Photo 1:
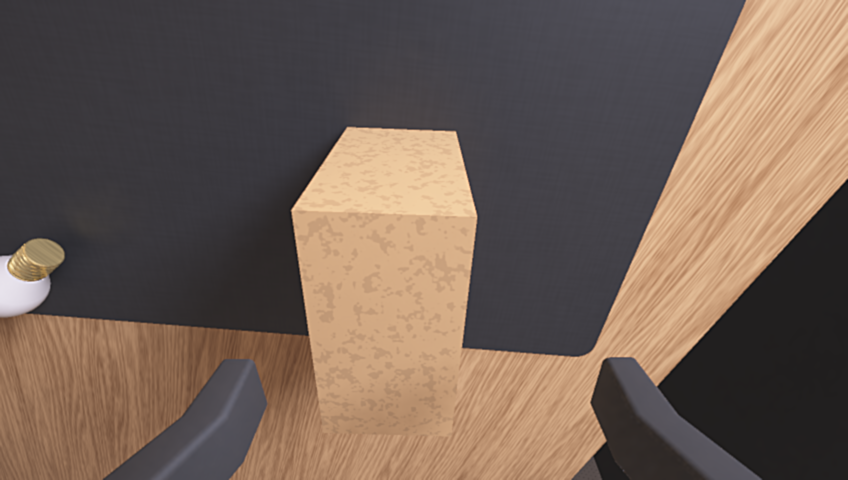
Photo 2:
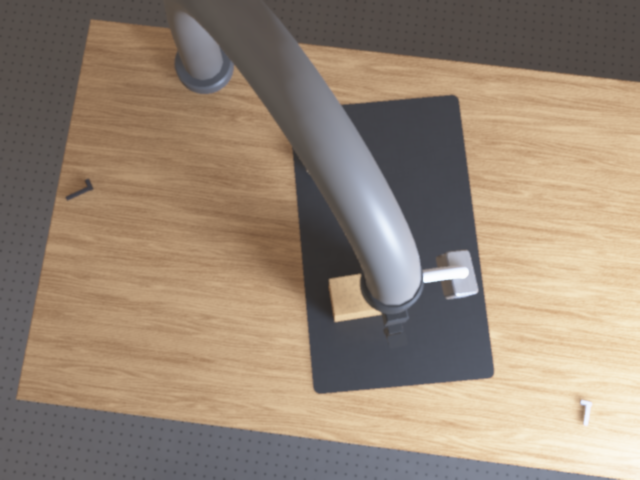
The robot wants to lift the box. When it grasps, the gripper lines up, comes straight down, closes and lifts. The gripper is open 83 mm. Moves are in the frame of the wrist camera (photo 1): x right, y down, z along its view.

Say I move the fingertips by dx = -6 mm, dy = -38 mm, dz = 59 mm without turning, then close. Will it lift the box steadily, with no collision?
Yes

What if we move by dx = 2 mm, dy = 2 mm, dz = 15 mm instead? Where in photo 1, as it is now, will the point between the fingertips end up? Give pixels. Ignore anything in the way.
(432, 371)

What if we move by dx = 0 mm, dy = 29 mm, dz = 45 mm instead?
(426, 420)

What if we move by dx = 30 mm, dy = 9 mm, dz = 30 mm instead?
(520, 377)

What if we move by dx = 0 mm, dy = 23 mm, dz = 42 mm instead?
(426, 405)
